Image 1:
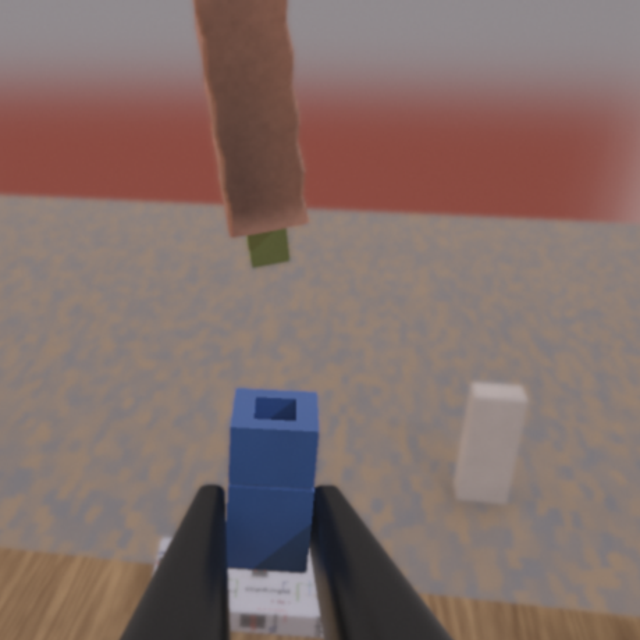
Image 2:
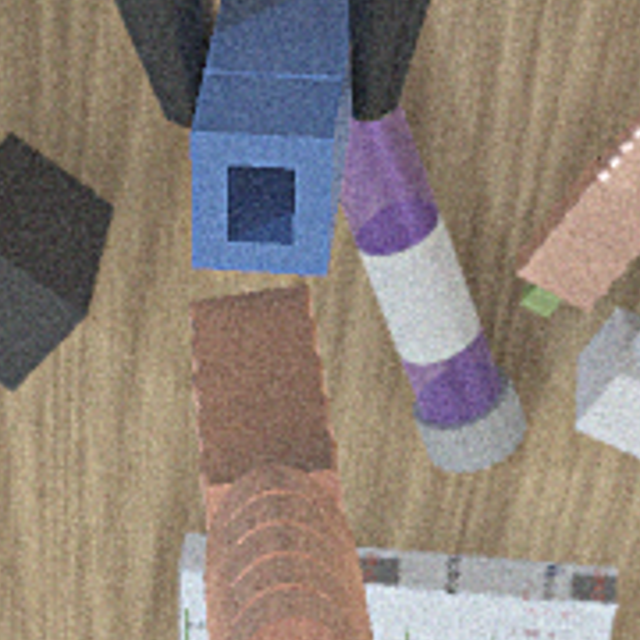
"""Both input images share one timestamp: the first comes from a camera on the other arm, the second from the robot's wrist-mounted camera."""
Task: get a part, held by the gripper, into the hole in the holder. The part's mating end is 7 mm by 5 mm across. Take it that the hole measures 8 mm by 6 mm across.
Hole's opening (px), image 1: (275, 408)
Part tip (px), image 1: (268, 253)
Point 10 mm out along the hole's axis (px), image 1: (279, 342)
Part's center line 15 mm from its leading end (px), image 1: (253, 140)
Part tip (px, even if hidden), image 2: (256, 363)
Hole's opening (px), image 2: (260, 205)
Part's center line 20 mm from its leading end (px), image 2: (270, 480)
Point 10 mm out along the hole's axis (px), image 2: (247, 275)
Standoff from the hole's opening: 2.3 cm
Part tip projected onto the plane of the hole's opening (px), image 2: (286, 199)
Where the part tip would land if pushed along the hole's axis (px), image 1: (259, 410)

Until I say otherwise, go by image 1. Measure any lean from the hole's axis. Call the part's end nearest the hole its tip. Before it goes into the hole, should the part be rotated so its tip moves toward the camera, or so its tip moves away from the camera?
It should be rotated so its tip moves toward the camera.

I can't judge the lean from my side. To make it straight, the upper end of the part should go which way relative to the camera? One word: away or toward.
away

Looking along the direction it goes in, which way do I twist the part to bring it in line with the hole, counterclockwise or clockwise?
Twist it 7.5° clockwise.

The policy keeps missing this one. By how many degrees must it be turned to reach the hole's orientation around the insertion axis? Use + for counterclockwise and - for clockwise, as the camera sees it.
-7.5°

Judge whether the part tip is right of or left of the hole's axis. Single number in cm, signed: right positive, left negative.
-0.2

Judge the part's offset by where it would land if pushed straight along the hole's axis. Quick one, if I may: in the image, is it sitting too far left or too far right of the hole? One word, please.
left

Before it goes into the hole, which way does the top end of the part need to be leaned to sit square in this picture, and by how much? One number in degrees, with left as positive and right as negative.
-9.3°

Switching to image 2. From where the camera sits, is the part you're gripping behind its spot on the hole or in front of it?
In front
